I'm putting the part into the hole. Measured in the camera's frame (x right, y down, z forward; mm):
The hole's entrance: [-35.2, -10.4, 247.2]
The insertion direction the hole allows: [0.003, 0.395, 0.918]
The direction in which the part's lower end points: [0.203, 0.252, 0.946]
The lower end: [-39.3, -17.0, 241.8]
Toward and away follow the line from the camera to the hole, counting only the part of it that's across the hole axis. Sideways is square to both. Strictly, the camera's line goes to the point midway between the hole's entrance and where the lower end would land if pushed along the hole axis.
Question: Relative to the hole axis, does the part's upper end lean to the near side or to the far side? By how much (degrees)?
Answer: 4 degrees to the near side
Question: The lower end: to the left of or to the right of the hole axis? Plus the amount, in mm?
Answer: 2.5 mm left
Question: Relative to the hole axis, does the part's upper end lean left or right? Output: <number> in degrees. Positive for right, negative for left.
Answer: -14
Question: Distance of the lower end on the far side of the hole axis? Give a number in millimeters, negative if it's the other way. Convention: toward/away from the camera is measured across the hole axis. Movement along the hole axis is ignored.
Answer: 5.1
